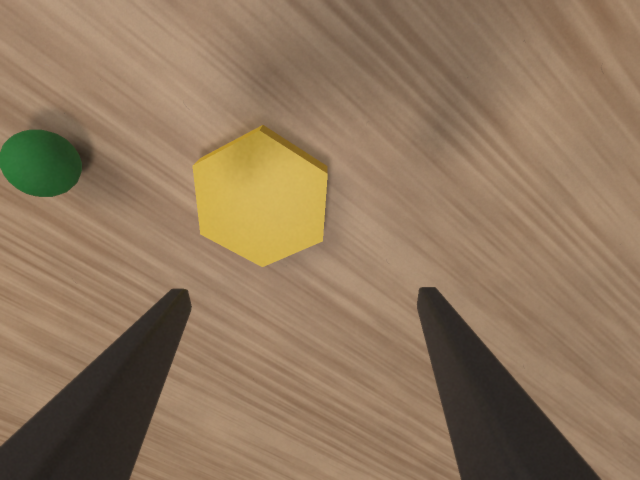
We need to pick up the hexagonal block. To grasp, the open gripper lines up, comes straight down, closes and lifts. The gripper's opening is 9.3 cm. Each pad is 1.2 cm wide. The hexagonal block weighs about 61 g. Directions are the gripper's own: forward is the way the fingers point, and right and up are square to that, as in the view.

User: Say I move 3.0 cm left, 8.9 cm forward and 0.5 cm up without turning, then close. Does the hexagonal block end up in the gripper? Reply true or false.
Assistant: true

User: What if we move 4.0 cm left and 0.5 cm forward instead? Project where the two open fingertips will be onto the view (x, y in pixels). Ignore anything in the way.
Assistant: (100, 291) and (319, 289)

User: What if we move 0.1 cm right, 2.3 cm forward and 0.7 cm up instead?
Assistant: (204, 255) and (410, 254)

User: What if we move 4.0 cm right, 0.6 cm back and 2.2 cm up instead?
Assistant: (281, 259) and (539, 257)

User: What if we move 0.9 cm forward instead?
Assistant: (196, 285) and (413, 284)

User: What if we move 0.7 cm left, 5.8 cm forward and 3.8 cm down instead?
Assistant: (220, 287) and (376, 285)

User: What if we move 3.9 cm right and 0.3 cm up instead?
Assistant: (284, 291) and (517, 289)
